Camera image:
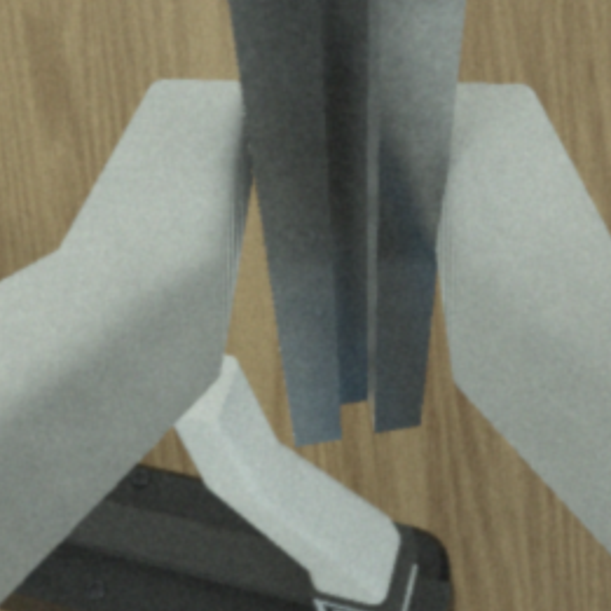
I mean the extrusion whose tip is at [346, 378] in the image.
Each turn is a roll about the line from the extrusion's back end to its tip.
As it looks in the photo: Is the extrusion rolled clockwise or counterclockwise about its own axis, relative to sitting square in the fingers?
counterclockwise
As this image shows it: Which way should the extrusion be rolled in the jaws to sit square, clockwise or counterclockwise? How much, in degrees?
clockwise, 11°
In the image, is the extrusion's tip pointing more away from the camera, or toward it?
away
